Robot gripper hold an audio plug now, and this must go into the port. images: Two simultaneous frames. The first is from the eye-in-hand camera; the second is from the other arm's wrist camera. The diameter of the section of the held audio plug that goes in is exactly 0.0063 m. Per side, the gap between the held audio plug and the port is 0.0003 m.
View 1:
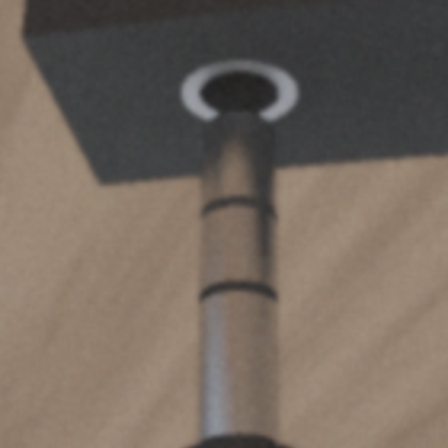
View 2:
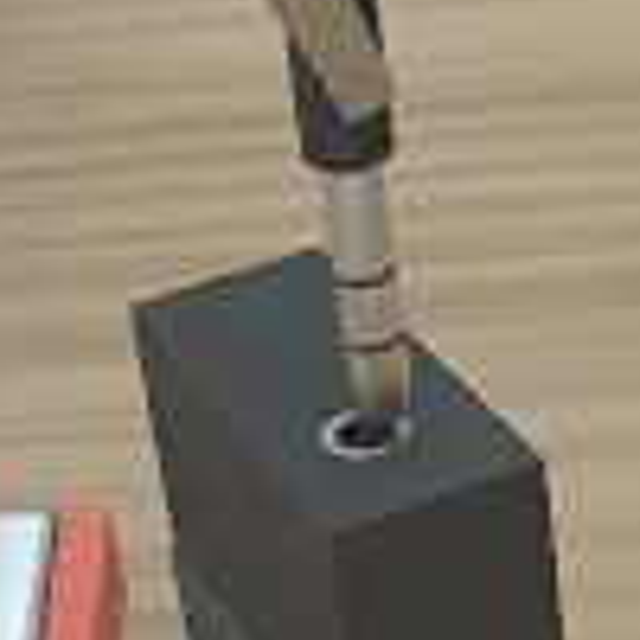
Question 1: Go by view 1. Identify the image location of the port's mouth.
[239, 93]
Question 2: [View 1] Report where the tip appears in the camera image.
[238, 122]
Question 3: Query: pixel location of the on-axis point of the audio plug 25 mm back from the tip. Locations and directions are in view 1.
[238, 397]
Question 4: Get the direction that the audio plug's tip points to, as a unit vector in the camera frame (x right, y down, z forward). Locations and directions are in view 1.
[0.00, -0.93, 0.36]
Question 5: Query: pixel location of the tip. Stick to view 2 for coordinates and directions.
[384, 415]
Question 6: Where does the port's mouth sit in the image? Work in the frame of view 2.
[366, 432]
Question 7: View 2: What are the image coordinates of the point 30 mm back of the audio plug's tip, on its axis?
[348, 152]
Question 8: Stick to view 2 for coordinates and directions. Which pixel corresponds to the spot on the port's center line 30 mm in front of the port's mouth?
[329, 171]
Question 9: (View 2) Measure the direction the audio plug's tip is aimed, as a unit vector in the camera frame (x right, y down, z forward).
[0.09, 0.89, 0.45]
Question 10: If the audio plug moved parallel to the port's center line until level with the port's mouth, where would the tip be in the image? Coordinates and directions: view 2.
[386, 428]
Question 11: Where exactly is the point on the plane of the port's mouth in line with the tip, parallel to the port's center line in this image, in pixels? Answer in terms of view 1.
[238, 107]
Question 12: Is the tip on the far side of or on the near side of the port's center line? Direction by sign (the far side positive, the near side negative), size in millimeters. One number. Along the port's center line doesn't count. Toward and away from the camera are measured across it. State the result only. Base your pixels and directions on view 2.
0.3
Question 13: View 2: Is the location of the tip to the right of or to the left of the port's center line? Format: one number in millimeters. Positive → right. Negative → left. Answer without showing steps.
2.1
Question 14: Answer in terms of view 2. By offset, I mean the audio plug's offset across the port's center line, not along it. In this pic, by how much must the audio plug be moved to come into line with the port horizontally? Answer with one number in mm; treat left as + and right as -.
+2.1 mm
